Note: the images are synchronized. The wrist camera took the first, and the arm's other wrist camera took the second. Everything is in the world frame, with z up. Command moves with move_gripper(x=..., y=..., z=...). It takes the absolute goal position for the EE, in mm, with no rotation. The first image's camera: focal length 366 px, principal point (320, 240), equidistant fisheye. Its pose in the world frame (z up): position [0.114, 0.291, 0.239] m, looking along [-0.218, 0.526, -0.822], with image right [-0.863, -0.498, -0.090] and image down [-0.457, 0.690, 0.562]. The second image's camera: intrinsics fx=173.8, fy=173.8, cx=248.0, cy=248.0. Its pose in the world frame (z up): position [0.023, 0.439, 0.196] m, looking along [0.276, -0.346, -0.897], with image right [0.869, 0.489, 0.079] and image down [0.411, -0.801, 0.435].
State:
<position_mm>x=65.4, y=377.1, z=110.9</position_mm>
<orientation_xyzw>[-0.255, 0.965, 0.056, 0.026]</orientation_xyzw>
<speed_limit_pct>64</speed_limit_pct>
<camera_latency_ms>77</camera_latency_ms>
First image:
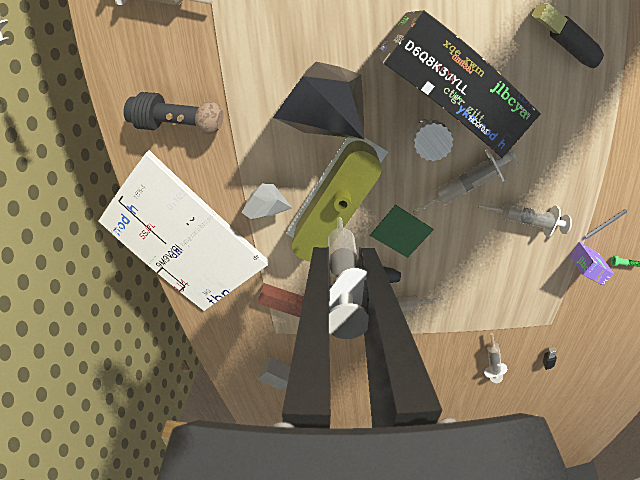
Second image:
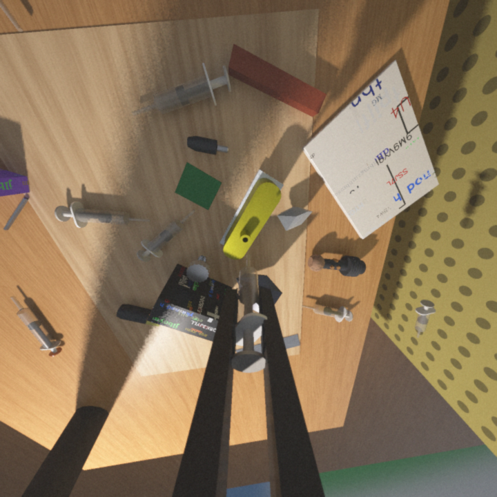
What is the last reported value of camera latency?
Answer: 77 ms

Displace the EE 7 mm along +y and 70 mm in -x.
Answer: move_gripper(x=-4.6, y=384.1, z=110.9)
